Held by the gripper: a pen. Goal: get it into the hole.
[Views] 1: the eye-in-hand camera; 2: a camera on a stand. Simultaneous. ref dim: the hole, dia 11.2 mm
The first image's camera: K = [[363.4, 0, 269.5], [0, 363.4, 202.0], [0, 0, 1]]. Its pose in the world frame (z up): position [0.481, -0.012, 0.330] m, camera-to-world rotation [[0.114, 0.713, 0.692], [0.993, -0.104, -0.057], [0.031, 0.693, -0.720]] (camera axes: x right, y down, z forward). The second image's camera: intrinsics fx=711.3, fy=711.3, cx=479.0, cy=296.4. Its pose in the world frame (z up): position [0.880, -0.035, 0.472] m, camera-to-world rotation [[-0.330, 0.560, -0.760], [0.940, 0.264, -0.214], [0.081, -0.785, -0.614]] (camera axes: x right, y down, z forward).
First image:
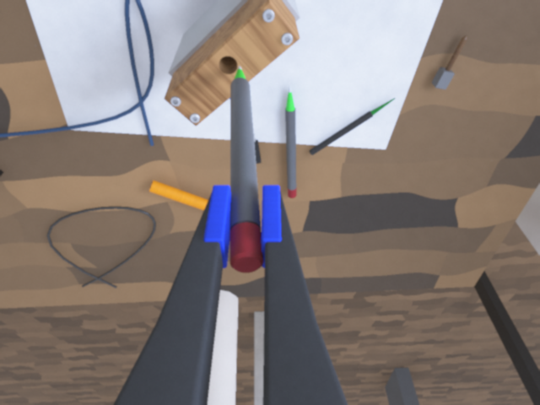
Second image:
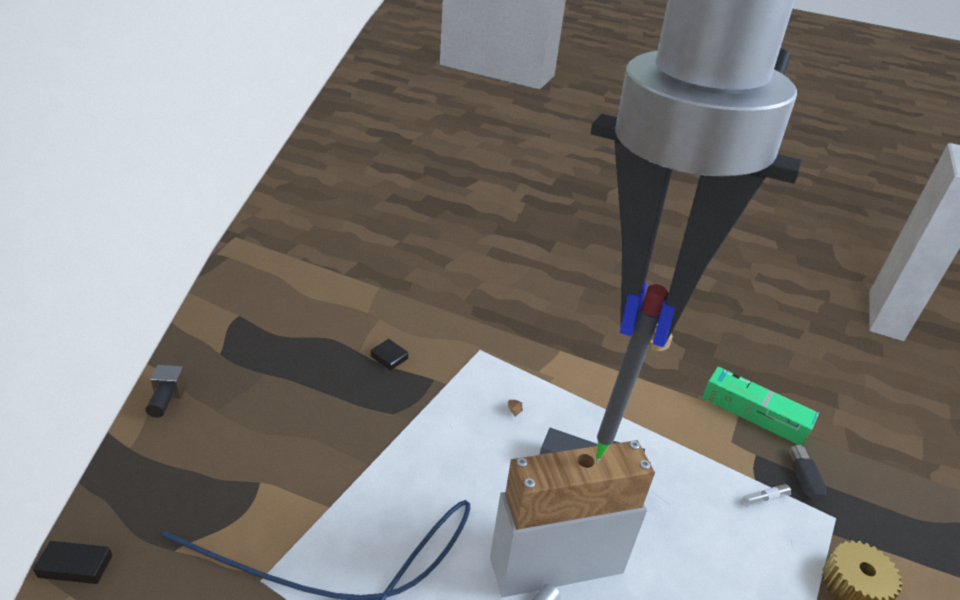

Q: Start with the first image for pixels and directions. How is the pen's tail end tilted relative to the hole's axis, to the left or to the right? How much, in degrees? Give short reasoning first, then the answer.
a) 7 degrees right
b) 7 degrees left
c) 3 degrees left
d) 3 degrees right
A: Leading end at [239, 66]
50 mm back along its center line: [241, 110]
If it were straight, that would be at [236, 109]
The difference has a component of 4.6 px to the right
At about 2.02 px/mm, that's 4.6 / 2.02 = 2.3 mm
Its tail end leans asin(2.3 / 50) = 3° that way, so its leading end points to the left
Answer: d
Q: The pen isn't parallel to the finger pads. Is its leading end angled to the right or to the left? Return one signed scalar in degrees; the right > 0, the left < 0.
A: -4
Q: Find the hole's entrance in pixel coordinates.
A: [228, 65]
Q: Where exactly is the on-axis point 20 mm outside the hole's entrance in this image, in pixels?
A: [226, 80]
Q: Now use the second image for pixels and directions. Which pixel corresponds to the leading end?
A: [596, 463]
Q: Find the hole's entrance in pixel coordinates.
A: [585, 460]
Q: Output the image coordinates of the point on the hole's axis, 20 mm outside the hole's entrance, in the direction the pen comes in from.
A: [591, 440]
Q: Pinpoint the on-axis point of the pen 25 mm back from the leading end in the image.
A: [605, 438]
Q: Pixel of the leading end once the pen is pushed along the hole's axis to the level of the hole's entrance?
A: [595, 465]
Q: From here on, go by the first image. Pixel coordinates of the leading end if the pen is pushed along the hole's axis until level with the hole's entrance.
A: [239, 65]
